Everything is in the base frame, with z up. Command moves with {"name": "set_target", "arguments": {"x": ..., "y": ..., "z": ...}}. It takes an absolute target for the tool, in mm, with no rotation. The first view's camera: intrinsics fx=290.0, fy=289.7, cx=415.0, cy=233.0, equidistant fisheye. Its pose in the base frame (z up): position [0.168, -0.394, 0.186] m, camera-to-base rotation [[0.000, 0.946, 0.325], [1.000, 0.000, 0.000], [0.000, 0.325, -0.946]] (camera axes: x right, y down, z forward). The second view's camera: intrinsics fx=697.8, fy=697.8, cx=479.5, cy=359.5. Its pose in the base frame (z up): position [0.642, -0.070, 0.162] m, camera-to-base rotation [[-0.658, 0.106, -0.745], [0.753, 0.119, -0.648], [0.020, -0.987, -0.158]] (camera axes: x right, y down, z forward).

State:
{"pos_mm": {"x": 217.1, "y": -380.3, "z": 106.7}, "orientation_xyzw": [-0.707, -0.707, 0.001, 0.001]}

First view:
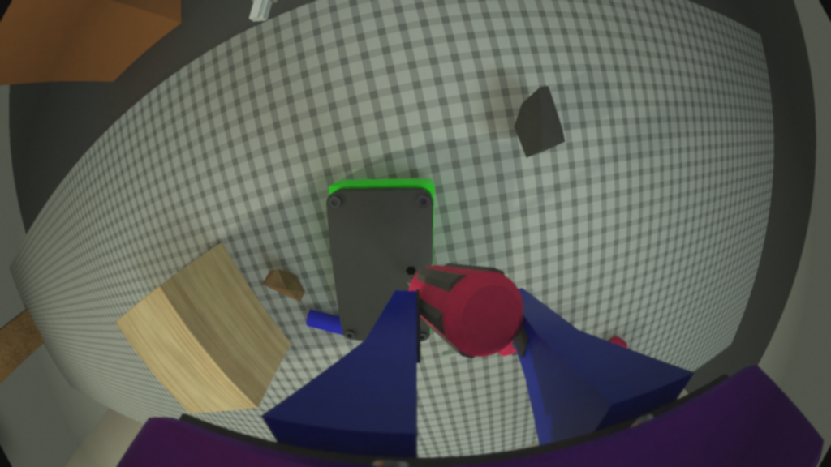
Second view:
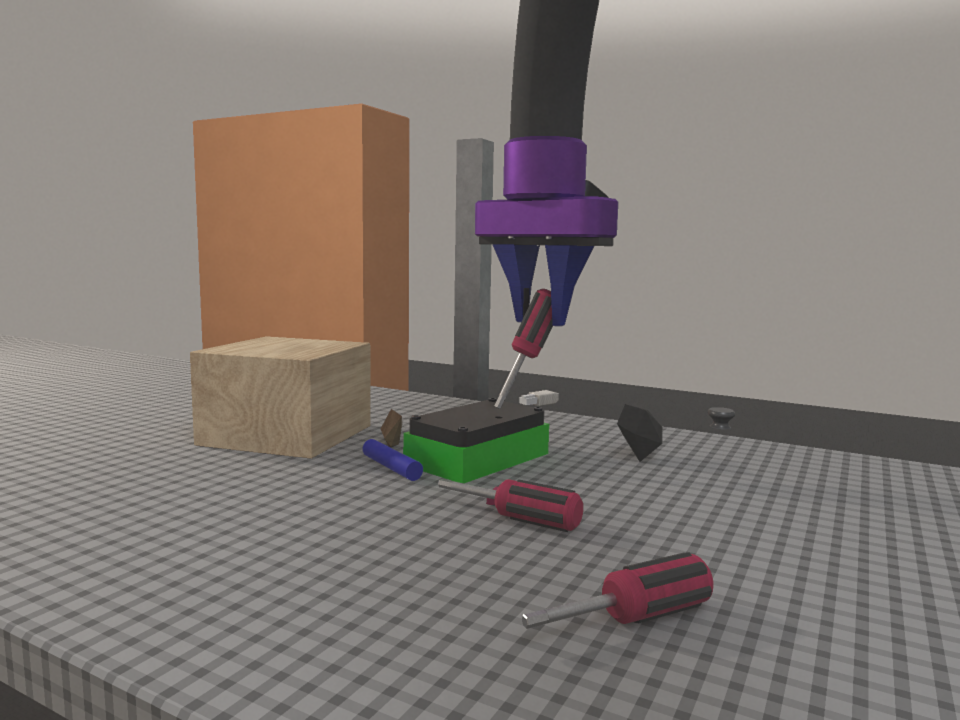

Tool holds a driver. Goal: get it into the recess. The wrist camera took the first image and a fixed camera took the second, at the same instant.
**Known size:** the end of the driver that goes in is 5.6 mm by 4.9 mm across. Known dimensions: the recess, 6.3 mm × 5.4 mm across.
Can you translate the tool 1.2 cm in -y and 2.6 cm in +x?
{"name": "set_target", "arguments": {"x": 243.1, "y": -392.3, "z": 106.7}}
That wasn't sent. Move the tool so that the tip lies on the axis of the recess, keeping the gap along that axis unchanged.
{"name": "set_target", "arguments": {"x": 214.4, "y": -380.7, "z": 106.7}}
